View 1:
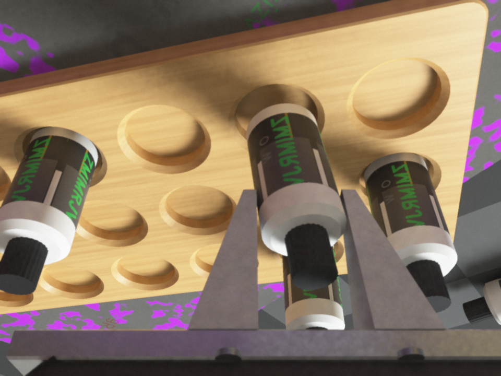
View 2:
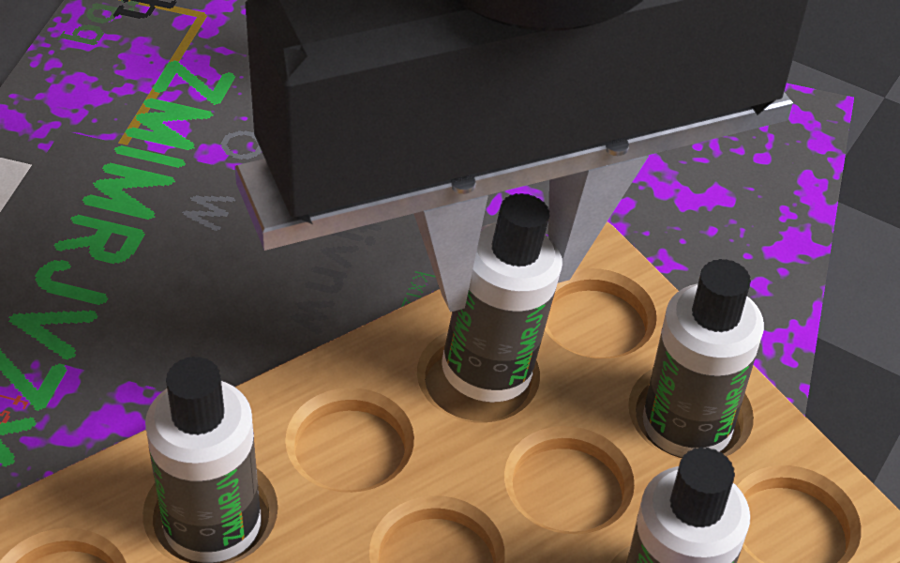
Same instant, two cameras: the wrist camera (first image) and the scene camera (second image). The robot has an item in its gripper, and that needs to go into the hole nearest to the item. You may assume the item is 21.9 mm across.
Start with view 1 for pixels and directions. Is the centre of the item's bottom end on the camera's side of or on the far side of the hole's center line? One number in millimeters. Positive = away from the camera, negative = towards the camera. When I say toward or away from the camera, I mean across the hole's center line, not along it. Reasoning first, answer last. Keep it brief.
View 1: leading end at (280, 127), hole at (276, 122)
View 2: leading end at (485, 372), hole at (478, 373)
Let g be the gap along the axis, d the offset away from view 1's camera, and s the offset to the right in view 1
s ≈ 1.2 mm
In view 1 it looks 1.7 mm out along the axis: 0.65 g + 0.76 d = 1.7
In view 2 it looks 0.4 mm out along the axis: 0.63 g - 0.67 d + 0.4 s = 0.4
Solving: g = 1.2 mm, d = 1.2 mm
Final answer: 1.2

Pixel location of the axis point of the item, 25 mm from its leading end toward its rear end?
(294, 187)

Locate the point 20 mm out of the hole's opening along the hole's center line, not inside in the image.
(278, 168)

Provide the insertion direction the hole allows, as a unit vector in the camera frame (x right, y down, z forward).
[0.00, -0.75, 0.66]

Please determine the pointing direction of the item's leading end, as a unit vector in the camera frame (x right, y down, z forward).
[-0.11, -0.74, 0.66]

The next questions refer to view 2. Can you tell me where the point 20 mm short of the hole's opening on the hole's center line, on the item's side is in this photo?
(483, 319)

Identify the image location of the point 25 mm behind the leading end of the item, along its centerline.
(502, 301)

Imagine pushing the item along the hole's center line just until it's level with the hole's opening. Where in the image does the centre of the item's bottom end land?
(485, 375)

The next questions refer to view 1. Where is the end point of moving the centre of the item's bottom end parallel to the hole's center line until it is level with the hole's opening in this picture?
(280, 125)
